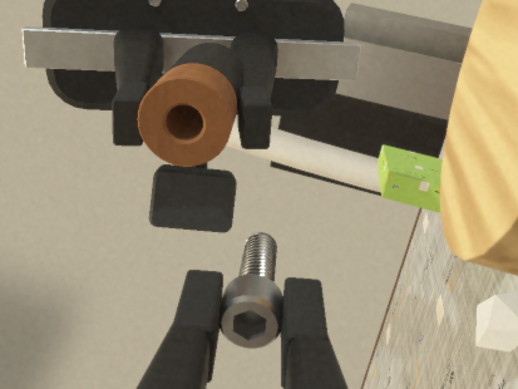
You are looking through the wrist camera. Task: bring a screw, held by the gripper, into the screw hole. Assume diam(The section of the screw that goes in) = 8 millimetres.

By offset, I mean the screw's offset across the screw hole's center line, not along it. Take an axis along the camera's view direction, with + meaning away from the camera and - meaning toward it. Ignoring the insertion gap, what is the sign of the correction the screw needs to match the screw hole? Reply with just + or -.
-
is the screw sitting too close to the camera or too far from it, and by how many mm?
too far from the camera, 22.4 mm
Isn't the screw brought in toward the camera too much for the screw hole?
No
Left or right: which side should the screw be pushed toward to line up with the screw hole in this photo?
left
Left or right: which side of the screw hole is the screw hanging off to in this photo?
right
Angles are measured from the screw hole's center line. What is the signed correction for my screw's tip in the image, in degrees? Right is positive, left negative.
-1.6°
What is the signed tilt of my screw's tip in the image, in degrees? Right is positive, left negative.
1.6°
